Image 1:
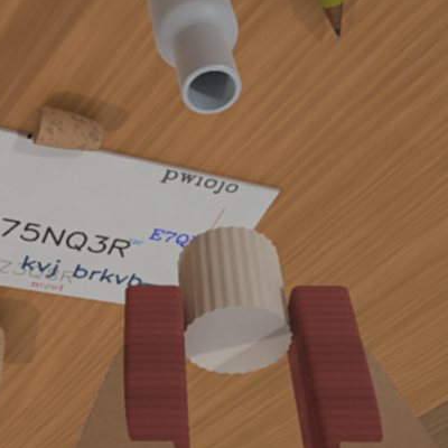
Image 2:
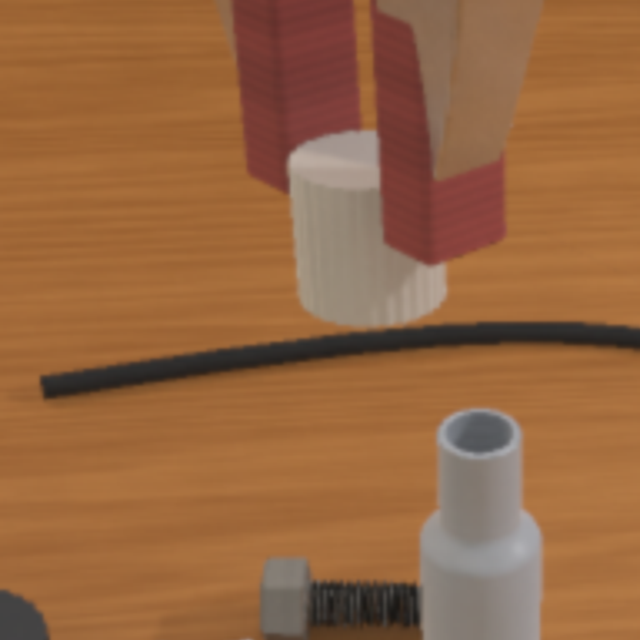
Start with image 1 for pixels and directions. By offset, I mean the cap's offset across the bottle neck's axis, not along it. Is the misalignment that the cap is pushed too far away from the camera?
Yes
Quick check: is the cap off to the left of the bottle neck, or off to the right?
It's off to the left.
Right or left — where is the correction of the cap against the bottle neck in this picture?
Right
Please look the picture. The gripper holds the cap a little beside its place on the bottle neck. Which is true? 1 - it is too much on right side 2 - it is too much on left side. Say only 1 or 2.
2
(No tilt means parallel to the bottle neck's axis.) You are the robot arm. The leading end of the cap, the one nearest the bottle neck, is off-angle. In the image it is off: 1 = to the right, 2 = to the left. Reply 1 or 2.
1
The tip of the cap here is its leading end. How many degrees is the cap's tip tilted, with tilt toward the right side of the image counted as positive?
4.7°
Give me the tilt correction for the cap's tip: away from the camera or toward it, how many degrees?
Toward the camera, 5.0°
